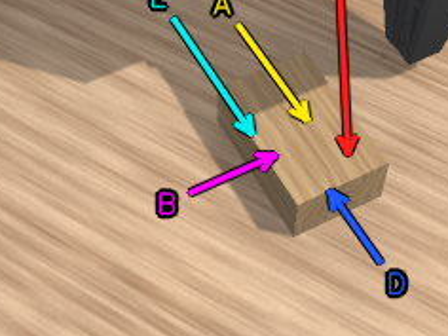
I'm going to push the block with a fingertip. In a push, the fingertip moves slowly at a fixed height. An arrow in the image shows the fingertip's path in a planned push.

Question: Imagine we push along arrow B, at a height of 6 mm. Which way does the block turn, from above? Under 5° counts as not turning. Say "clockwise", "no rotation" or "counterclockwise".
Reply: no rotation

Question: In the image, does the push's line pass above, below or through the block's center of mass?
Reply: Through it

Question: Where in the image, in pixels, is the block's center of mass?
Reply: (299, 141)

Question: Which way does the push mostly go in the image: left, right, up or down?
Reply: right
